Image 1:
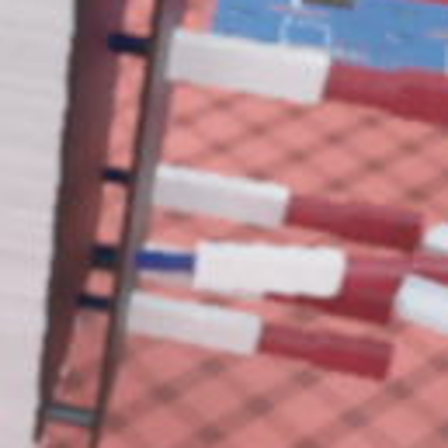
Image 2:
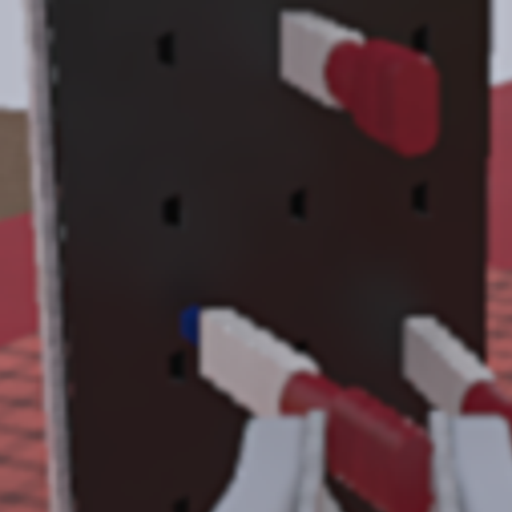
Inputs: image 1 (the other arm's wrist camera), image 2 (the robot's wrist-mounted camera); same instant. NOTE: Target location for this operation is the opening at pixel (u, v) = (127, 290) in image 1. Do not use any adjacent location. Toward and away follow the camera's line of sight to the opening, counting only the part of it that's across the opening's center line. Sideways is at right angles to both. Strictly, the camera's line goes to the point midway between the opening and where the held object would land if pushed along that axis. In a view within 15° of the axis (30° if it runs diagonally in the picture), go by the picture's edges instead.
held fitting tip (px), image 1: (133, 261)
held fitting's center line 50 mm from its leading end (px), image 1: (380, 275)
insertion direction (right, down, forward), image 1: [-0.97, -0.20, 0.14]
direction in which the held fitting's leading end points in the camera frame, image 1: [-1.00, -0.06, 0.02]
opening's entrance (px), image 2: (177, 366)
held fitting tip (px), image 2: (185, 320)
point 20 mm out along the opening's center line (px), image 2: (199, 410)
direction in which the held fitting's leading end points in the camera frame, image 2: [-0.44, -0.22, 0.87]
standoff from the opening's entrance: 0 mm
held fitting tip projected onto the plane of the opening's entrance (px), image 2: (185, 320)
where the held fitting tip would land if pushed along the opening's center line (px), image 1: (132, 261)

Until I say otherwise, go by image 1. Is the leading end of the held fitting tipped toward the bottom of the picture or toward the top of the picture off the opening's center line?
down

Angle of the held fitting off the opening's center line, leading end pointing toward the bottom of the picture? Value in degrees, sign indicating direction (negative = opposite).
+8

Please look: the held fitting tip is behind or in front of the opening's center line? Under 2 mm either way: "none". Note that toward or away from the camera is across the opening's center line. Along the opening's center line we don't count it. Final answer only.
in front

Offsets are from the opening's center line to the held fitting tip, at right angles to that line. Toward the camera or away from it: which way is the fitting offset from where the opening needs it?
Toward

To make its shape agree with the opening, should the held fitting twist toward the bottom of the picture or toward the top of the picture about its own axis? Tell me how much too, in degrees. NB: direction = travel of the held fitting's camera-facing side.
Hard to tell from this view: somewhere between 21 degrees up and 9 degrees down. A closer look or another angle would help.

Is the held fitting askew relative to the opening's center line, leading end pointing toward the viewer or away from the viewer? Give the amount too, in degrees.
toward, 8 degrees

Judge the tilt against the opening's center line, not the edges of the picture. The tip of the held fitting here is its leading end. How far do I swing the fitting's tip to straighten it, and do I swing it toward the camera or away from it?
8°, away from the camera

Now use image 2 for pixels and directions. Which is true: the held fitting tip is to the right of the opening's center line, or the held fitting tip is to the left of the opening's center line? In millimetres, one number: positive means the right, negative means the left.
+4

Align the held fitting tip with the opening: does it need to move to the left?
yes
